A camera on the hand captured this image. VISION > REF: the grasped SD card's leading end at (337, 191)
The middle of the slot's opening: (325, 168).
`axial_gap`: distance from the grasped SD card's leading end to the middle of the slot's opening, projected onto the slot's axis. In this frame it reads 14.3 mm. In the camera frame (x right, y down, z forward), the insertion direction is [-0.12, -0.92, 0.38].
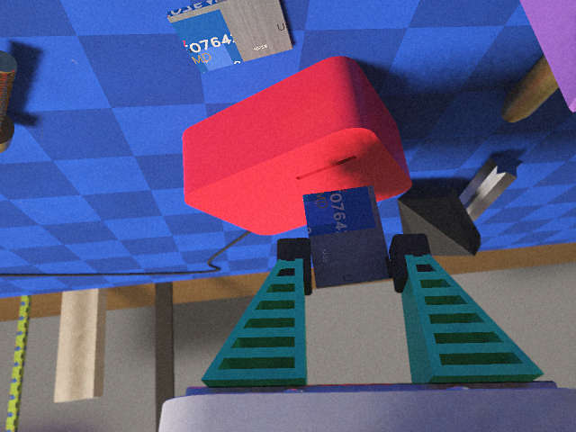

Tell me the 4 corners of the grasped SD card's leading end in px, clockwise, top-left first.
(302, 194), (372, 185), (372, 187), (302, 197)
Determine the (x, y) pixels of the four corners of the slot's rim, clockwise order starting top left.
(295, 177), (354, 155), (356, 158), (298, 180)
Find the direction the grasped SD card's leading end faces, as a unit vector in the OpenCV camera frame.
[-0.12, -0.92, 0.38]
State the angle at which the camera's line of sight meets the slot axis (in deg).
62.3°
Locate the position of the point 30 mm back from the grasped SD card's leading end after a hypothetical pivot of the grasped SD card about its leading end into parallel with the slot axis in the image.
(353, 277)
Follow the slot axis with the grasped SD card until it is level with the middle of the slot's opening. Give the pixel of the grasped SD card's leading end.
(330, 154)
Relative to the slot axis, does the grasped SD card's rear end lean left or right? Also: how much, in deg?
0.0°
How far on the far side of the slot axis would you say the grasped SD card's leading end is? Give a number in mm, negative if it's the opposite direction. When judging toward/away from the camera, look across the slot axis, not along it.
-9.1
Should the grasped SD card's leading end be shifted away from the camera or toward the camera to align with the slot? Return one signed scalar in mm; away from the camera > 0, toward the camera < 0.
9.1
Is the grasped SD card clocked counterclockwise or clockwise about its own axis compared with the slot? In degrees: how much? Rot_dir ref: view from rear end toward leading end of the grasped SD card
Clockwise, 27.3°
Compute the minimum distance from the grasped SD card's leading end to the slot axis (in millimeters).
9.5 mm
